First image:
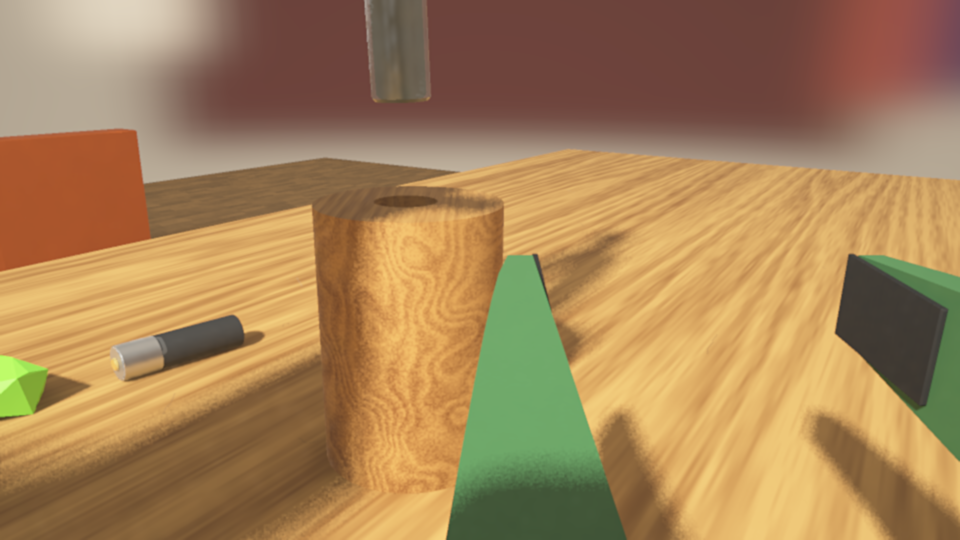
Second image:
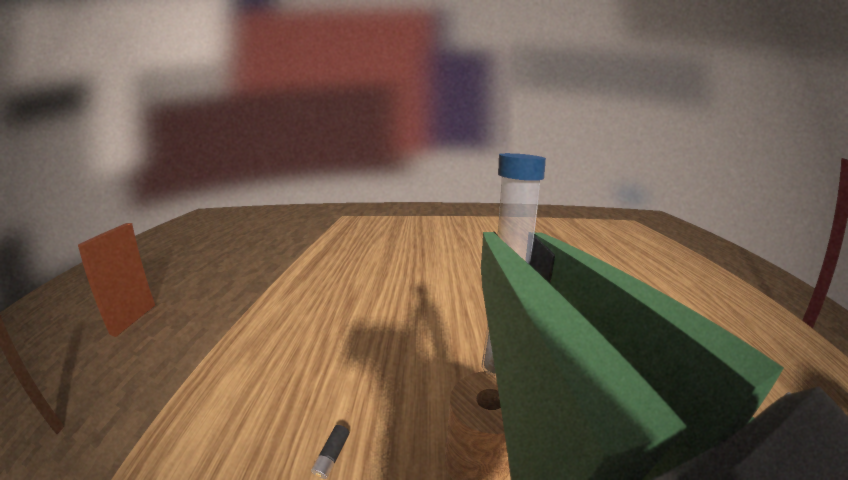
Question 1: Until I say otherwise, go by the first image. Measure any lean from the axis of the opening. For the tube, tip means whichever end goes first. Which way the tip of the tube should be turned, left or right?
It should be turned to the left.
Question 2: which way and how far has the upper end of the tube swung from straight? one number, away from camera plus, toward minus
-2°
